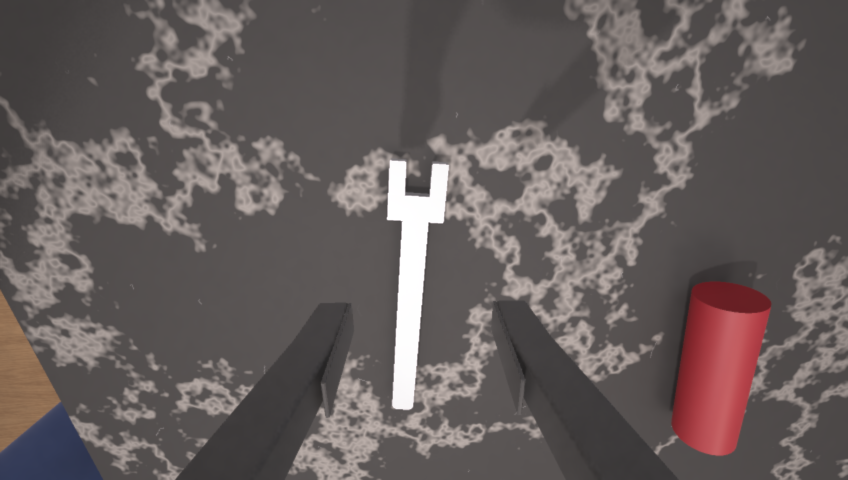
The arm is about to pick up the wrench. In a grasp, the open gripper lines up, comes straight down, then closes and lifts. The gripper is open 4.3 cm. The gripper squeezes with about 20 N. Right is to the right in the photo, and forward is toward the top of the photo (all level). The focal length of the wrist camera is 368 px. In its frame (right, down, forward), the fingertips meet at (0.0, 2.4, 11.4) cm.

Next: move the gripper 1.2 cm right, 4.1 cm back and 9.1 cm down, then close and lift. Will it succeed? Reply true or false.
false
